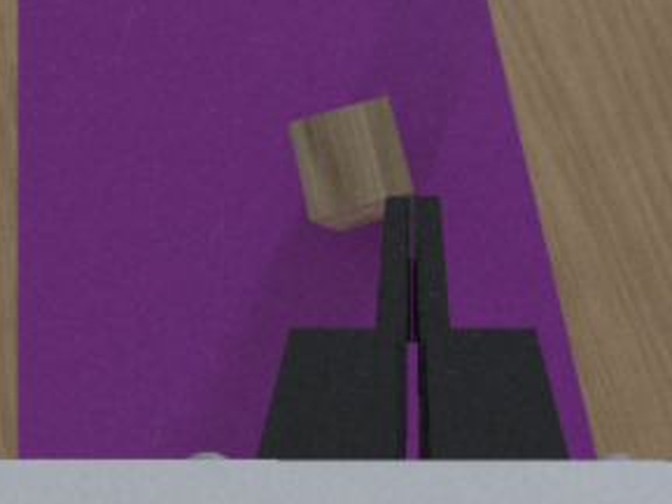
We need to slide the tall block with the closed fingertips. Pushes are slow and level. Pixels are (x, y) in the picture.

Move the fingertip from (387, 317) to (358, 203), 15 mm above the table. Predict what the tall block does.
It slides, and turns clockwise by about 20° (seen from above).
